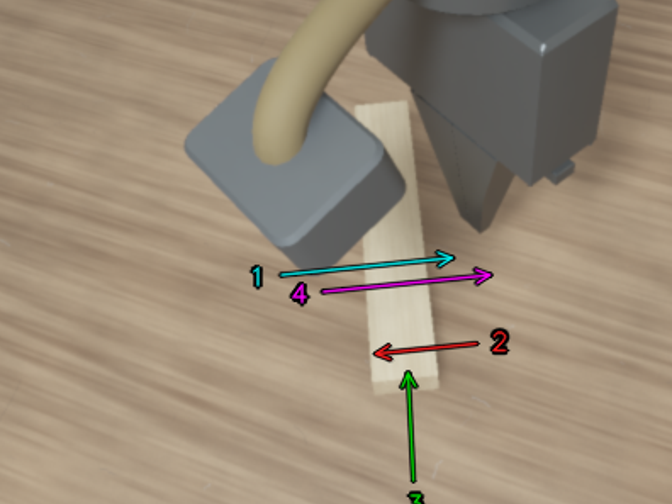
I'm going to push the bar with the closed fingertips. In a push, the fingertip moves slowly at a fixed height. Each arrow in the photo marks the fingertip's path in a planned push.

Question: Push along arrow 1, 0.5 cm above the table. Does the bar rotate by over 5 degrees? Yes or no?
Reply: Yes
